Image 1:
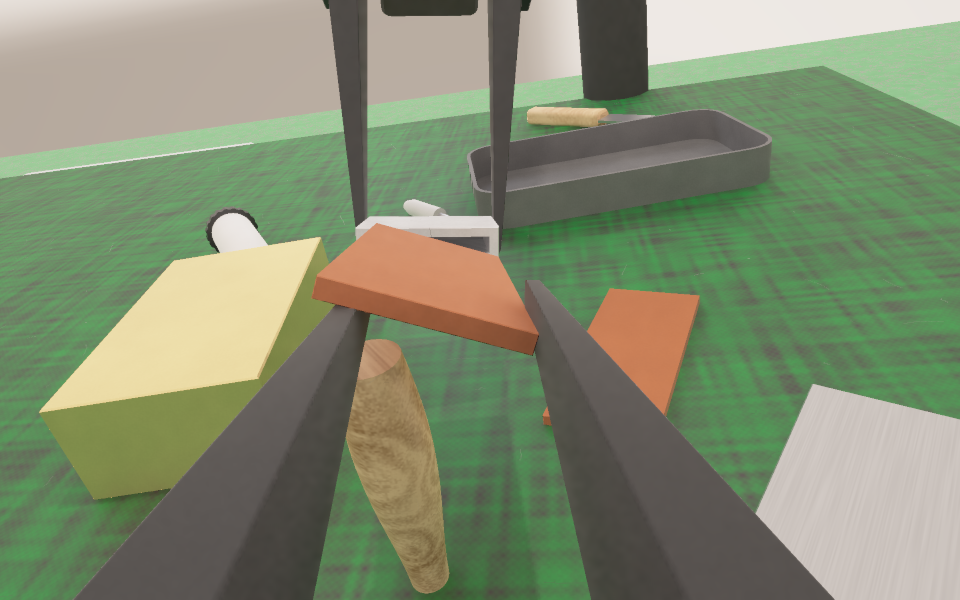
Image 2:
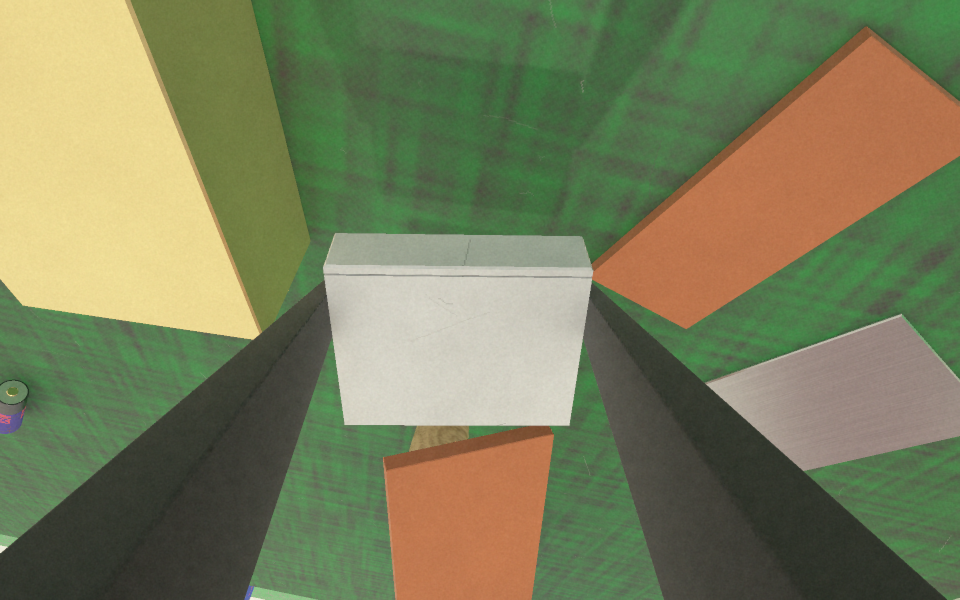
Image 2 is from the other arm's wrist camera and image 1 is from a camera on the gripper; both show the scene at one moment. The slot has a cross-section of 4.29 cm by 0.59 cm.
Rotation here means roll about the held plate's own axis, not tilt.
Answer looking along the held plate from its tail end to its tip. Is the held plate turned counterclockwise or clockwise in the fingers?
Clockwise
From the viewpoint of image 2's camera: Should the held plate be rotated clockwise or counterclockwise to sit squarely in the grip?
Clockwise
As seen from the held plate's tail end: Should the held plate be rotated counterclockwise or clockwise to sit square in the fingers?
Counterclockwise
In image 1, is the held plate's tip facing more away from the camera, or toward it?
Away
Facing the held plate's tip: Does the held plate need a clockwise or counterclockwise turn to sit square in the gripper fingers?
Clockwise
